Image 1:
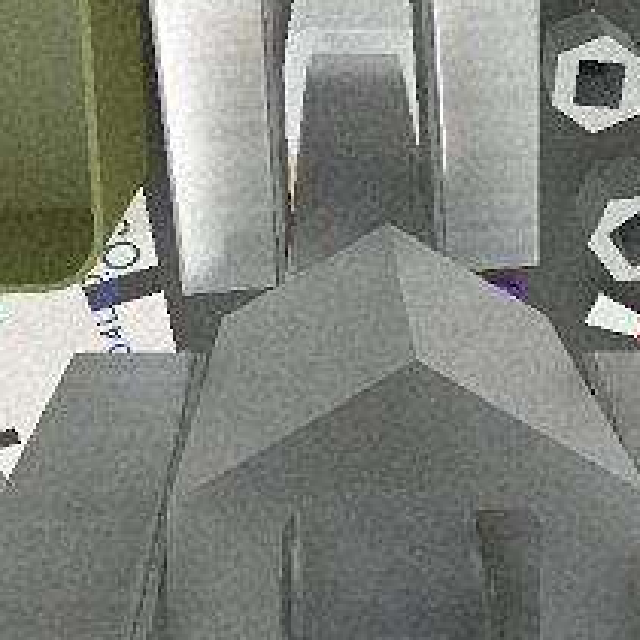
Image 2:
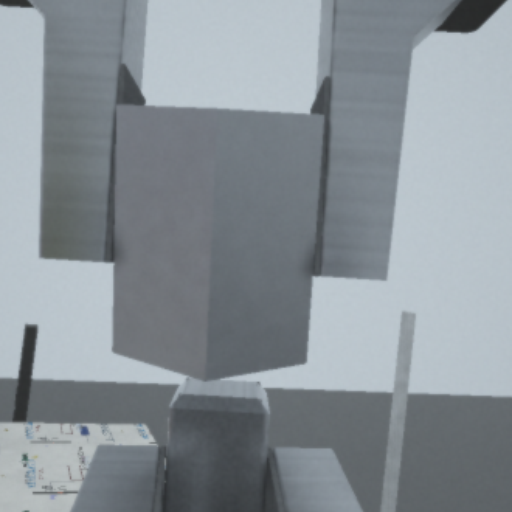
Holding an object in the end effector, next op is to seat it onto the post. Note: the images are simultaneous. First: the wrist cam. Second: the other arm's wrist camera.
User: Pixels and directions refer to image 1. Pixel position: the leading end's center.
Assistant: (384, 408)
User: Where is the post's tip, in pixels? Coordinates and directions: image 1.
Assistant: (361, 357)
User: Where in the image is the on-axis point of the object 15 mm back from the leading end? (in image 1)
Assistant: (394, 498)
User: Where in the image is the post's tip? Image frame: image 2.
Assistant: (221, 387)
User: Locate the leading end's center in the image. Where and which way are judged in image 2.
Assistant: (212, 339)
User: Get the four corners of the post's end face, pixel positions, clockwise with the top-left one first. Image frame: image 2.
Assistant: (186, 377), (259, 381), (261, 399), (178, 394)
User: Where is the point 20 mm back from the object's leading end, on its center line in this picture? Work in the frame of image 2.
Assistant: (219, 194)
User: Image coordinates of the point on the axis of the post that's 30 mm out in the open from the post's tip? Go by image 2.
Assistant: (234, 167)
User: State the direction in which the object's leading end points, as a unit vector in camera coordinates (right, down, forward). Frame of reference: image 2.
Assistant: [-0.05, 0.99, 0.16]
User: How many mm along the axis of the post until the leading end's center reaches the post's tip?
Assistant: 6.2 mm
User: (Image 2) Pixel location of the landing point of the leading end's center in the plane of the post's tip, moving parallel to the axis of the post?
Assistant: (209, 385)
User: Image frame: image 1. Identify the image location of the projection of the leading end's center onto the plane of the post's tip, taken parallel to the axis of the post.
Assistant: (381, 364)
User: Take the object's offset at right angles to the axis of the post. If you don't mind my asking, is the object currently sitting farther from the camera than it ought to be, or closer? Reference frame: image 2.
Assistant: farther
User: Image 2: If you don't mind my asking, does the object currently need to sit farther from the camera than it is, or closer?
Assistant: closer
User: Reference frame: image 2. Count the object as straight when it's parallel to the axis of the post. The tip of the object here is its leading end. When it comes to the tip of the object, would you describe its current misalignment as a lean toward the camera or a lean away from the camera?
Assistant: Away
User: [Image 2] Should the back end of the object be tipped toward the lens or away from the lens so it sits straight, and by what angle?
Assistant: Away from the lens, 12°
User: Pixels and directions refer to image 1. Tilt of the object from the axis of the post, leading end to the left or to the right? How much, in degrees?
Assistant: 1° left
